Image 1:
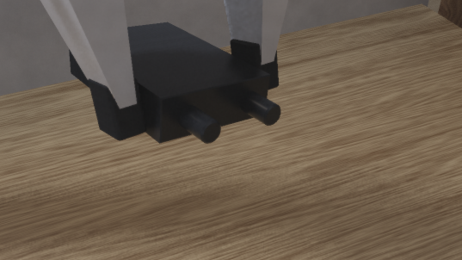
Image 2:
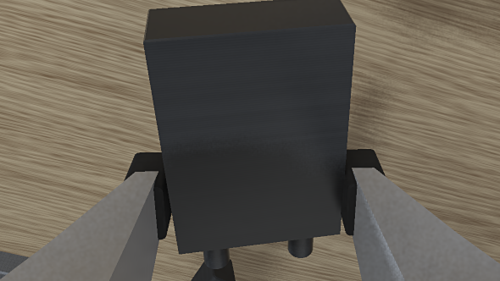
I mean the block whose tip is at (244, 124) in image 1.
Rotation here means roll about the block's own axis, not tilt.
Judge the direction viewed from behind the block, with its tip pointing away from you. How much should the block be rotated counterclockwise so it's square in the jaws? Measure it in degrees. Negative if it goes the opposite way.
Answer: -5.9
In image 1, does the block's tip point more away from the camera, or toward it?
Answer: toward
